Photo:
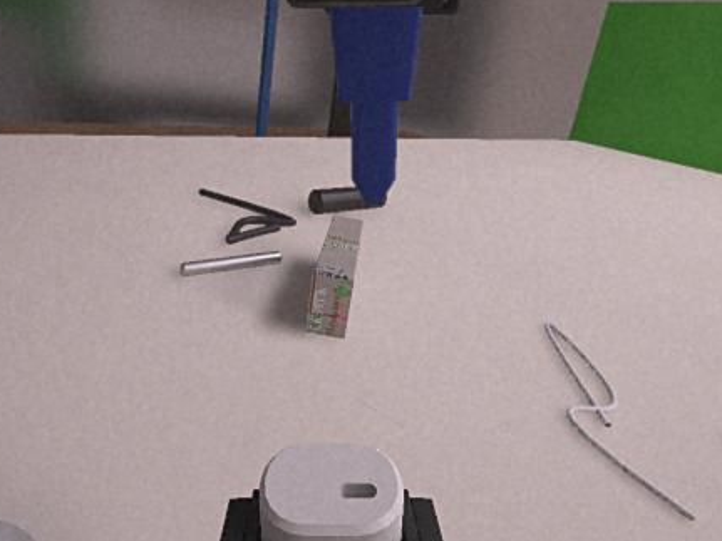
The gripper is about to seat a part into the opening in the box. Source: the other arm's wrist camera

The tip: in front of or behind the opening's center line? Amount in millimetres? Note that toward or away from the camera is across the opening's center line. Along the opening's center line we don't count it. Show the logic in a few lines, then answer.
Tip at (373, 202), opening at (357, 490)
Gap along the axis ≈ 42.2 mm
Pushed straight in, it lands at (362, 500)
Its miss has a component of 9.2 px toward the viewer
Scale that way ≈ 6.52 px/mm
Offset = 9.2 / 6.52 = 1.4 mm
So: 1.4 mm in front
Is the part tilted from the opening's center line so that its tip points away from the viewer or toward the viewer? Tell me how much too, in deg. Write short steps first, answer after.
Tip at (373, 202)
10 mm back along its center line: (374, 109)
If it were straight, that would be at (376, 106)
The difference has a component of 1.5 px toward the viewer
At about 1.18 px/mm, that's 1.5 / 1.18 = 1.3 mm
Its back end leans asin(1.3 / 10) = 7° that way, so its tip points away from the viewer
So: 7° away
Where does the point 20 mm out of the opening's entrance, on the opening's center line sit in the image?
(361, 368)
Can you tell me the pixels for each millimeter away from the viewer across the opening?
6.4
